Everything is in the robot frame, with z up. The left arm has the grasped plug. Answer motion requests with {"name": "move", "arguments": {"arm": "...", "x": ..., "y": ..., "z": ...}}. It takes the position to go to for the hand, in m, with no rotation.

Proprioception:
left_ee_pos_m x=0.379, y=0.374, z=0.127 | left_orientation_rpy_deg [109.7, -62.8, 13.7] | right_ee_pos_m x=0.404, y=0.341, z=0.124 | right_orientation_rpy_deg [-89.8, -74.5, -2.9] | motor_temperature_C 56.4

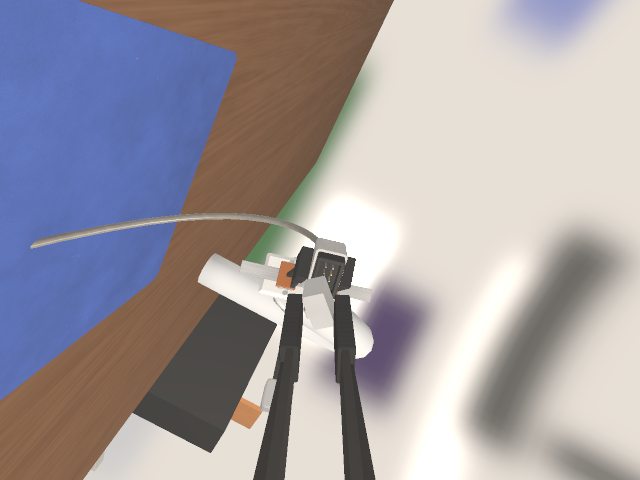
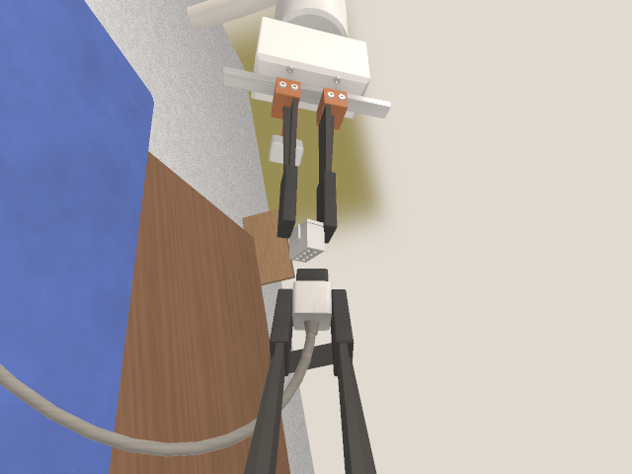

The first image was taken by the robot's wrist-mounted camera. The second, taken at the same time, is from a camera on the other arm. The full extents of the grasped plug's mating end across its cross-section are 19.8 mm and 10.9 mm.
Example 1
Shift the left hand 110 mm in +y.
{"name": "move", "arguments": {"arm": "left", "x": 0.379, "y": 0.484, "z": 0.127}}
